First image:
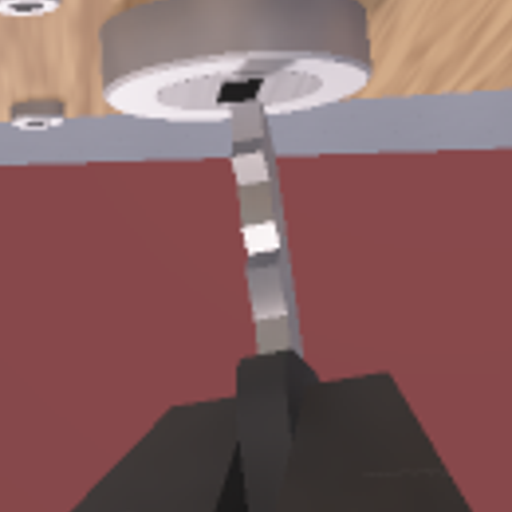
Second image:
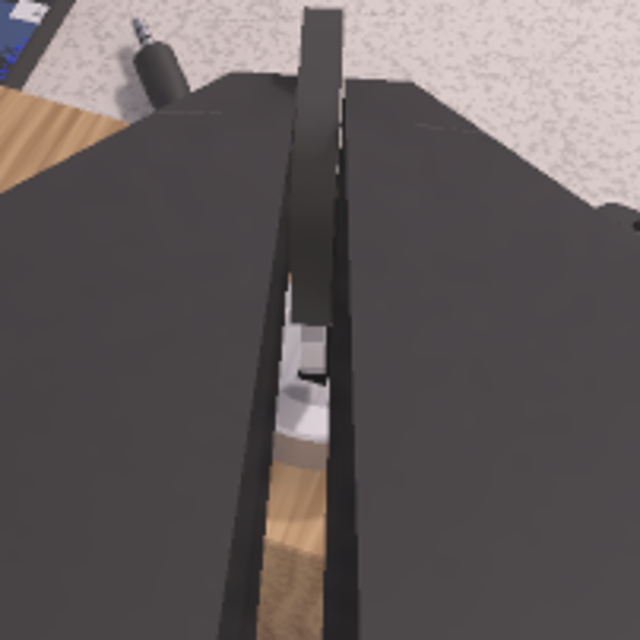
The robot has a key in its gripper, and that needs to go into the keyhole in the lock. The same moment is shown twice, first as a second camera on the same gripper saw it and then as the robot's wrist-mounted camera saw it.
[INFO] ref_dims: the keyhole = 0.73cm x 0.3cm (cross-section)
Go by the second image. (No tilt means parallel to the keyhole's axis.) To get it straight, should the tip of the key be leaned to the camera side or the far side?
Lean it 5.7° to the camera side.

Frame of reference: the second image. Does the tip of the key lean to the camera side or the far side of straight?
It leans to the far side, by 5.7°.

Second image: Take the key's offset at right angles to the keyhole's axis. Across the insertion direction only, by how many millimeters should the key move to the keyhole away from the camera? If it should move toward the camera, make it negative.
+2.8 mm

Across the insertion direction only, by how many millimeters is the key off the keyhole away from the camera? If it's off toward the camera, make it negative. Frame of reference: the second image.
-2.8 mm

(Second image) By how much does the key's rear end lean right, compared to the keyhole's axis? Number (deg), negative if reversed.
-3.5

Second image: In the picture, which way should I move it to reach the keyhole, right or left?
right

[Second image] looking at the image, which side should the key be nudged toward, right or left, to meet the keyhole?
right

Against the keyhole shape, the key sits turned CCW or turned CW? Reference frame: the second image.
CCW
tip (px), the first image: (246, 105)
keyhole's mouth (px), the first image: (239, 90)
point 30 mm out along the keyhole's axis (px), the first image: (272, 507)
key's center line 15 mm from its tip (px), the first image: (274, 307)
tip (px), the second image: (313, 364)
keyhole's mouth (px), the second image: (321, 354)
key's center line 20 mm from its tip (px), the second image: (315, 240)
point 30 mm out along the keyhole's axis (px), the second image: (353, 136)
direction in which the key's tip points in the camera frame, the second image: [-0.03, 0.66, 0.75]
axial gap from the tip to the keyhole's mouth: 1.8 mm
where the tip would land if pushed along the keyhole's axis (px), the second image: (311, 375)
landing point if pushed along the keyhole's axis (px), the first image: (244, 81)

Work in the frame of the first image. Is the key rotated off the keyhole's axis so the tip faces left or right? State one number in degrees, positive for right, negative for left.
-3.0

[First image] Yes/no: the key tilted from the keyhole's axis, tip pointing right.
no

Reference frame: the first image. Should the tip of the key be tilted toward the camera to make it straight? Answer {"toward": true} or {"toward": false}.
{"toward": true}

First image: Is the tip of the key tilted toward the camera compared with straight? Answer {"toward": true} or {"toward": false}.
{"toward": false}
